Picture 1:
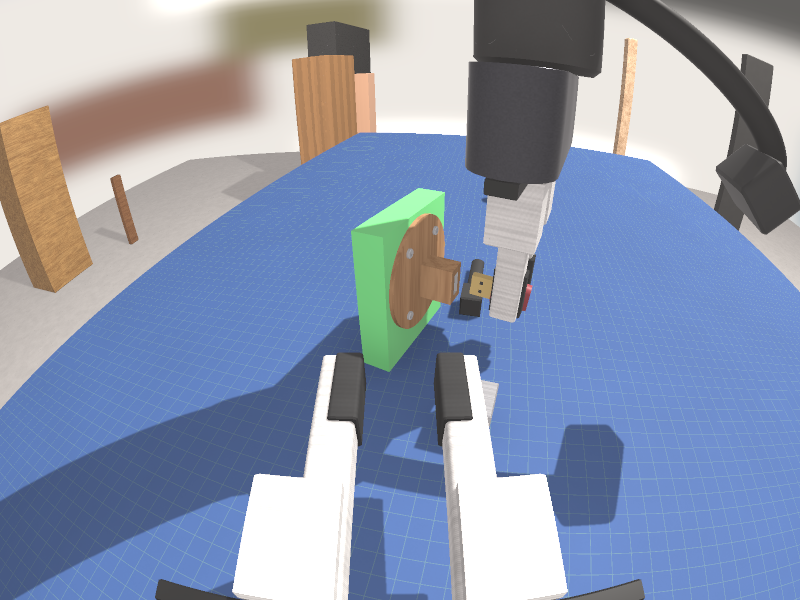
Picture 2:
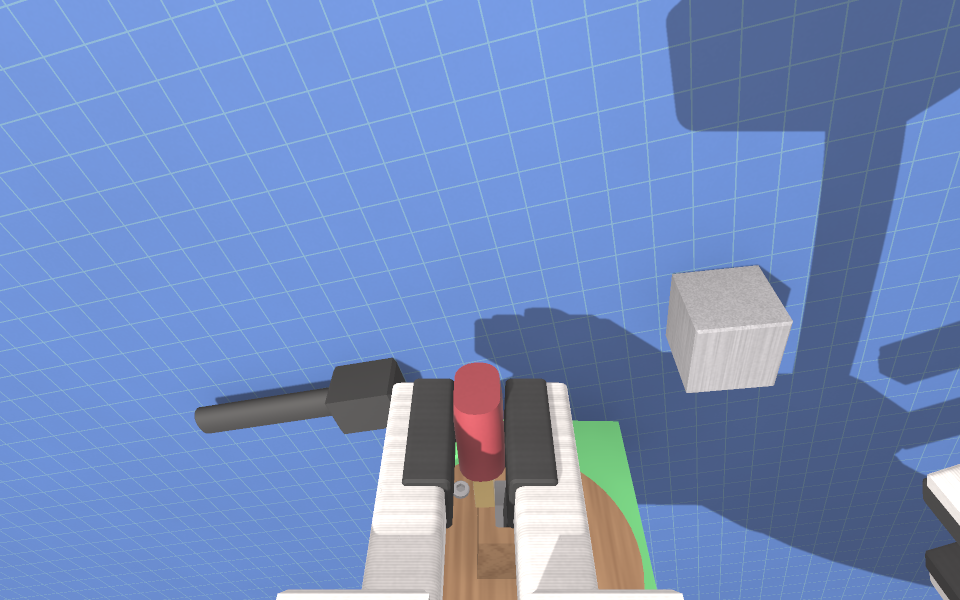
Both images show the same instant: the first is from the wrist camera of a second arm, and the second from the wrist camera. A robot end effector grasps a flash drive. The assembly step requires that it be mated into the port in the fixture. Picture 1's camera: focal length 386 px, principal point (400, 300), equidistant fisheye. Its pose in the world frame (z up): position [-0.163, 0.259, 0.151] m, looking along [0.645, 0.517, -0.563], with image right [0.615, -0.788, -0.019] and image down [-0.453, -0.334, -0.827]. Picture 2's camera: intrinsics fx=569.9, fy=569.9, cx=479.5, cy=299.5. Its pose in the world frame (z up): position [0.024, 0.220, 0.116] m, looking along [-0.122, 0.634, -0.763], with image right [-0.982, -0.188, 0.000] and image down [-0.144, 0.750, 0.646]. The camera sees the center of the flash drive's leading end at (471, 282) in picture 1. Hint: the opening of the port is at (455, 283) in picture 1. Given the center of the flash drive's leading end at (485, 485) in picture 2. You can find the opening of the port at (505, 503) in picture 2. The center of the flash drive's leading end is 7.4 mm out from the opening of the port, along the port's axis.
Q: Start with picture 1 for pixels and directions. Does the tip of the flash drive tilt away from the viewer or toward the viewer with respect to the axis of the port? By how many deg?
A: toward, 6°
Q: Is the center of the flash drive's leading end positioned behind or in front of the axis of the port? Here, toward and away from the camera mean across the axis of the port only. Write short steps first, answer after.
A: Picture 1: tip at (471, 282), port at (455, 283)
Picture 2: tip at (485, 485), port at (505, 503)
Let g be the gap along the axis, d the offset away from picture 1's camera, and s the offset downward in picture 1
s ≈ -2.6 mm
In picture 1 it looks 8.3 mm out along the axis: 0.96 g + 0.28 d = 8.3
In picture 2 it looks -5.1 mm across the axis (right is positive): -0.9 d + 0.44 s = -5.1
Solving: g = 7.4 mm, d = 4.4 mm
So: behind
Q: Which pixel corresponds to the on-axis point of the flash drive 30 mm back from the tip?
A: (524, 297)
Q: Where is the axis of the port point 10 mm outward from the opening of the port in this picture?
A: (473, 288)
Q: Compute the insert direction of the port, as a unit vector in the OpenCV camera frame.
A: [-0.88, -0.25, 0.40]
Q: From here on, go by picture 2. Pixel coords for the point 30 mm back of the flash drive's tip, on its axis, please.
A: (477, 396)
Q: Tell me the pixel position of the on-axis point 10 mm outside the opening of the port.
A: (507, 480)
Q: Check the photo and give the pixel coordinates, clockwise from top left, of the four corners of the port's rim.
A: (494, 480), (514, 480), (516, 527), (495, 527)
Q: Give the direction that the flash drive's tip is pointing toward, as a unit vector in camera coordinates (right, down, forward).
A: [0.06, 0.80, 0.59]
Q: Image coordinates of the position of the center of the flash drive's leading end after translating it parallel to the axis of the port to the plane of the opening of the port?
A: (484, 502)
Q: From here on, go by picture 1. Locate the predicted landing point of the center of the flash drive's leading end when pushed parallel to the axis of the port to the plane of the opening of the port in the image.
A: (459, 279)
